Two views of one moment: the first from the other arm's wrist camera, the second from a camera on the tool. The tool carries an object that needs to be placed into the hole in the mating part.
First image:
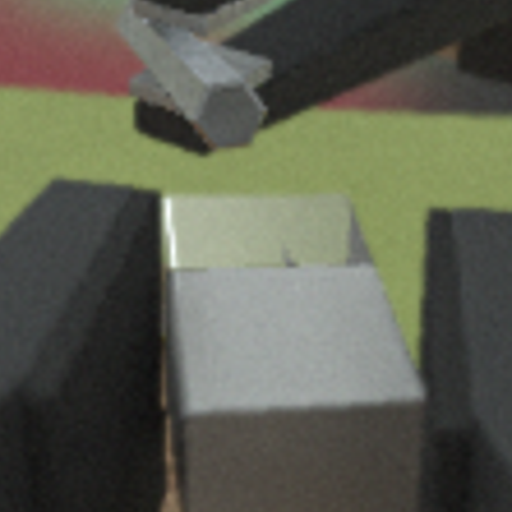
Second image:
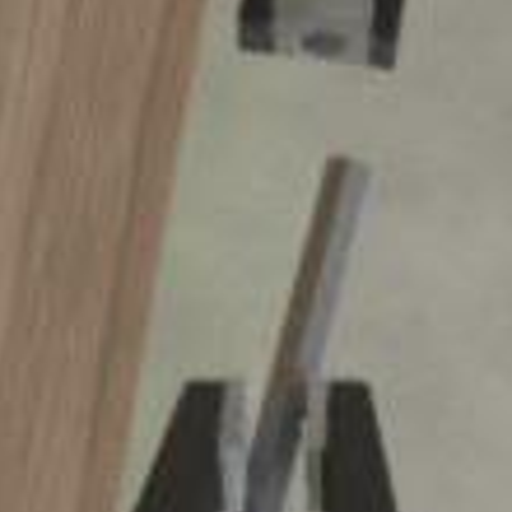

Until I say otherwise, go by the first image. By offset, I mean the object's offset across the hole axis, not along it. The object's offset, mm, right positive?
0.9 mm
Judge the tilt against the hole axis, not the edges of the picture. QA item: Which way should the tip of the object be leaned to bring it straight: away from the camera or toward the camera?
The tip should be leaned 12° away from the camera.
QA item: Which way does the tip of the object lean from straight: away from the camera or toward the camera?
The tip leans 12° toward the camera.
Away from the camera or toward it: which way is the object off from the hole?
toward
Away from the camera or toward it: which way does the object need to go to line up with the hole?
away
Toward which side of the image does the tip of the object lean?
Right
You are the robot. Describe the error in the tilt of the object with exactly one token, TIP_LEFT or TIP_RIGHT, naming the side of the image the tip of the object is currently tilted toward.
TIP_RIGHT
